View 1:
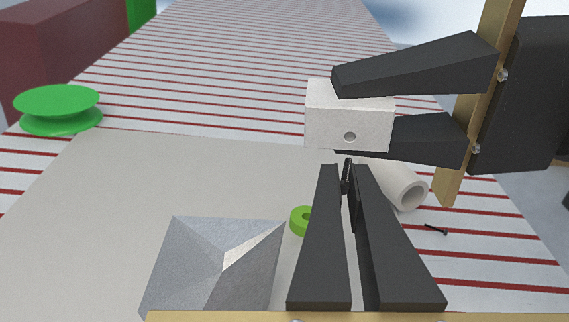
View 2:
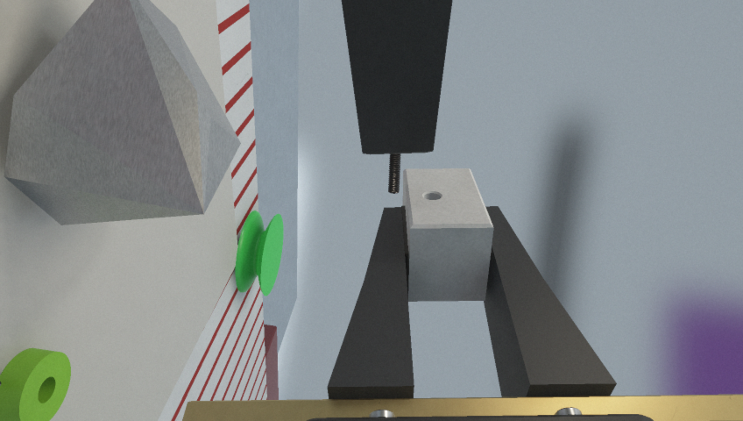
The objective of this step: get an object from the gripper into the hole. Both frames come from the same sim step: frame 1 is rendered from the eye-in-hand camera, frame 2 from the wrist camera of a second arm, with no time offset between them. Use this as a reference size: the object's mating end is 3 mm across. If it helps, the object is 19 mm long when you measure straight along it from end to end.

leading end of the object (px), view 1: (348, 160)
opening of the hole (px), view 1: (349, 137)
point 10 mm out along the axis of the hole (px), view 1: (350, 152)
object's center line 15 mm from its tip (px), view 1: (343, 183)
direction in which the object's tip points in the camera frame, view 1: [0.22, -0.58, 0.78]
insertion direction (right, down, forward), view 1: [0.10, -0.62, 0.78]
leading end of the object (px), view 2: (393, 191)
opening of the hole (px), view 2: (432, 195)
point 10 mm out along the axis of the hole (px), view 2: (434, 159)
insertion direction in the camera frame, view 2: [0.00, 0.87, 0.49]
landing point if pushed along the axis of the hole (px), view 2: (393, 196)
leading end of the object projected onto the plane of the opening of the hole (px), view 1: (348, 158)
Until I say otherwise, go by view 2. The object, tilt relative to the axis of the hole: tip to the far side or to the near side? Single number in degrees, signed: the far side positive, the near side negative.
-7
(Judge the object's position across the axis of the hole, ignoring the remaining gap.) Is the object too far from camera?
No
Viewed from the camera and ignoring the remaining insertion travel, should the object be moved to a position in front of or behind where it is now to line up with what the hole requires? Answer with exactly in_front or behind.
behind
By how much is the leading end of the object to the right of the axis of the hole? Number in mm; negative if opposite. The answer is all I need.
-10.0
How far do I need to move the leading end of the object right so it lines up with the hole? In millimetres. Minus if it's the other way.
10.0
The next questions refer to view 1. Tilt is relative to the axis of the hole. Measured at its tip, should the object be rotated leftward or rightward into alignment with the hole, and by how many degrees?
Leftward, 7°
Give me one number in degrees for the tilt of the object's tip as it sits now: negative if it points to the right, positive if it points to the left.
-7°
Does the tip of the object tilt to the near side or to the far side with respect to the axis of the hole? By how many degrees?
far side, 3 degrees
